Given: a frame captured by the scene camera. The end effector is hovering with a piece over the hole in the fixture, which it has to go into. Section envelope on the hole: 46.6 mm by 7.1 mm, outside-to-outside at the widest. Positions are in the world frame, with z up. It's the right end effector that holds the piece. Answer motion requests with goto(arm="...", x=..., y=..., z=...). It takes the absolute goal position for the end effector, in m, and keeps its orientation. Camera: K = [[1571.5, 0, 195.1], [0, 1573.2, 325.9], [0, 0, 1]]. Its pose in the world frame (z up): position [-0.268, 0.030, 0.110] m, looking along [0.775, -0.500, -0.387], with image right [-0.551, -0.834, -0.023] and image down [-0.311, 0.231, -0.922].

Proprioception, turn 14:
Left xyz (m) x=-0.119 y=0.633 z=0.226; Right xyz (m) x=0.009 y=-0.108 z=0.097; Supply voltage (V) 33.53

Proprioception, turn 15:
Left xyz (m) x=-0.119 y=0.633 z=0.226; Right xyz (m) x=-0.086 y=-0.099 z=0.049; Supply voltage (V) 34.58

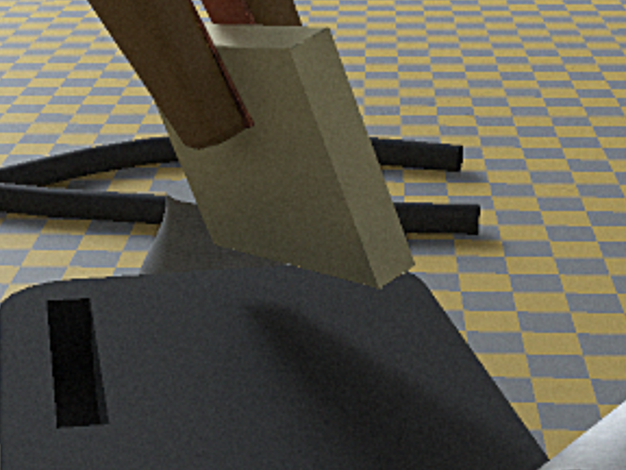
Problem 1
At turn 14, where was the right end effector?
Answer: x=0.009 y=-0.108 z=0.097
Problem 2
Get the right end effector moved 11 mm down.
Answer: goto(arm="right", x=-0.086, y=-0.099, z=0.038)
